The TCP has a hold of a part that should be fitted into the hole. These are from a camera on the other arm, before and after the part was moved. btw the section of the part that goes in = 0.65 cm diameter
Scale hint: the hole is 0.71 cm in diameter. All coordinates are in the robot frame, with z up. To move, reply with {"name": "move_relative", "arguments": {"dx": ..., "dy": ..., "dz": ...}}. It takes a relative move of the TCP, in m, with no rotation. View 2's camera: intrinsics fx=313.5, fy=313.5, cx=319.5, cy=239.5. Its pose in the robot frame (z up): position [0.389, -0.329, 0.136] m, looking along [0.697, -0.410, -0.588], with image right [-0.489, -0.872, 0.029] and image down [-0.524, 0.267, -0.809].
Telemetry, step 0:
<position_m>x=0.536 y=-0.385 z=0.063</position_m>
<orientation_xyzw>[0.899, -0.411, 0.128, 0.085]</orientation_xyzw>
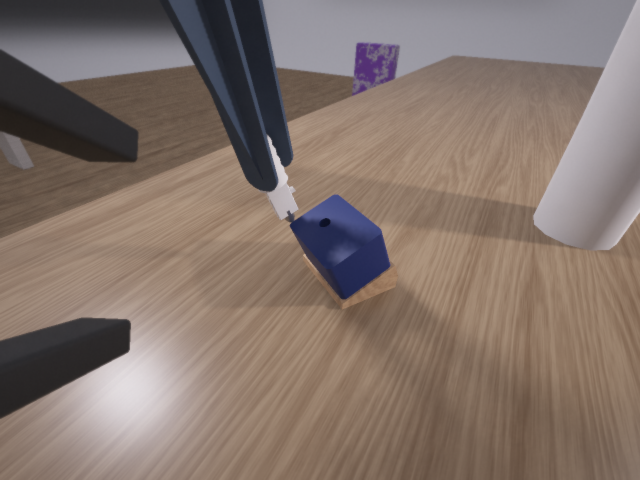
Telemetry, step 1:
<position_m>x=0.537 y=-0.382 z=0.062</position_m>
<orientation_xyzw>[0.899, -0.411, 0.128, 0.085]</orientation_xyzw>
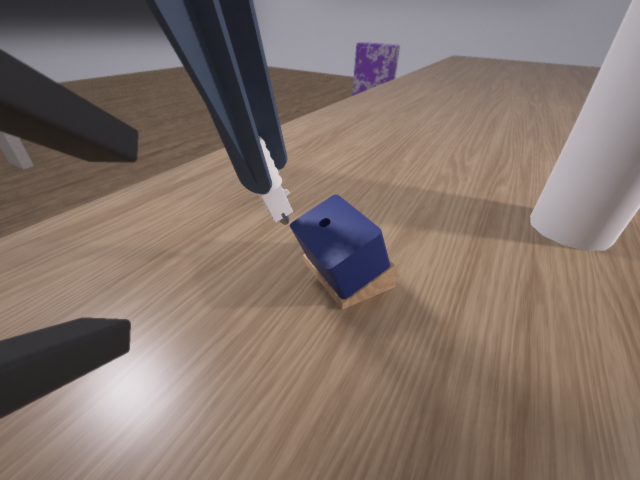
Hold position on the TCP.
{"name": "move_relative", "arguments": {"dx": 0.000, "dy": 0.000, "dz": 0.000}}
